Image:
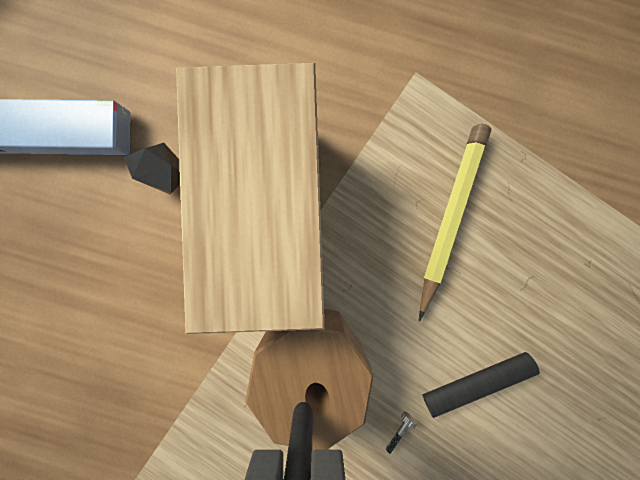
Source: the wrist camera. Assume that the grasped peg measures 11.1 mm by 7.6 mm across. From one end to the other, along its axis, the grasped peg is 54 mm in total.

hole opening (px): (317, 399)
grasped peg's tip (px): (303, 416)
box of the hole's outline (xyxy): [305, 382, 329, 415]
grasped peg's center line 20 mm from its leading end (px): (299, 464)
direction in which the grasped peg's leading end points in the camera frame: [0.00, 0.00, 1.00]
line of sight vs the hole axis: 32°
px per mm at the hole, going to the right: 2.6
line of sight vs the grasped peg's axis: 35°
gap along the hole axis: 1 mm
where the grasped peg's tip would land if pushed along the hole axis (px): (303, 414)
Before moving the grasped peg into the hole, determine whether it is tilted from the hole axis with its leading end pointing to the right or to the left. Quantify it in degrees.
0°
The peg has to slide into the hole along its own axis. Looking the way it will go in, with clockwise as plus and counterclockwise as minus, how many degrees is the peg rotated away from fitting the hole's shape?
+12°
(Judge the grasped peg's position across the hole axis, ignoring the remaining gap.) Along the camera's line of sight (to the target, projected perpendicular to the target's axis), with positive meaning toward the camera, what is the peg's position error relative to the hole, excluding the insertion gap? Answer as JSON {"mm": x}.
{"mm": -6}
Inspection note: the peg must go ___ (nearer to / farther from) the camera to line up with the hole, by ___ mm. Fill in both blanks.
Nearer to, 6 mm
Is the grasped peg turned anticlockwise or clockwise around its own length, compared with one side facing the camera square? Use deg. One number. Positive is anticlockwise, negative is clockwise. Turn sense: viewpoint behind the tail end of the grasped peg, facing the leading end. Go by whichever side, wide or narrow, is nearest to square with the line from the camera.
5
